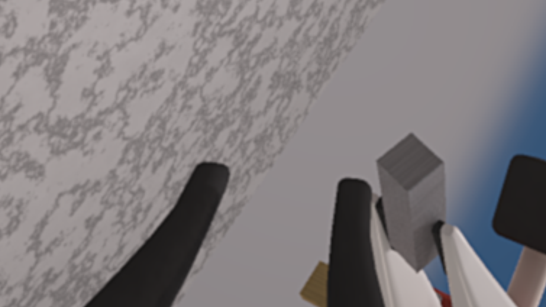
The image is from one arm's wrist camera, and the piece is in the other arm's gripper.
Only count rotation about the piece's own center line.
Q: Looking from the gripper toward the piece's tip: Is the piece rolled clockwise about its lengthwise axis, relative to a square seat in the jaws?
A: no
